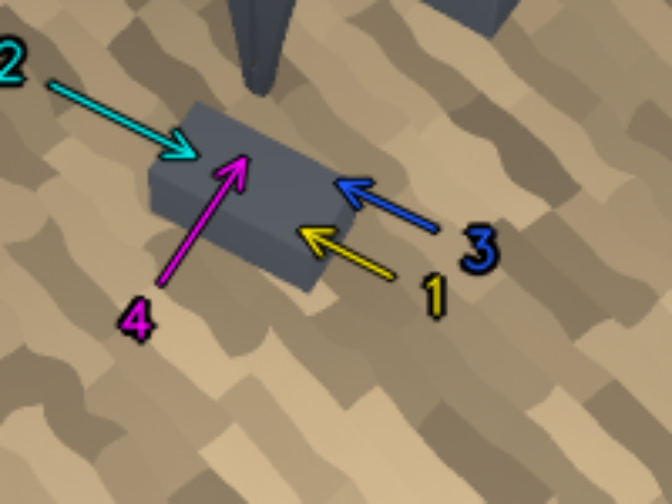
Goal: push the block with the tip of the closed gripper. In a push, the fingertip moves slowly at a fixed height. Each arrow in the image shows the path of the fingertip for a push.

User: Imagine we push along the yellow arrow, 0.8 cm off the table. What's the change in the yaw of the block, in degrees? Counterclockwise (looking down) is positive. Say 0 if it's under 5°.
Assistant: 0
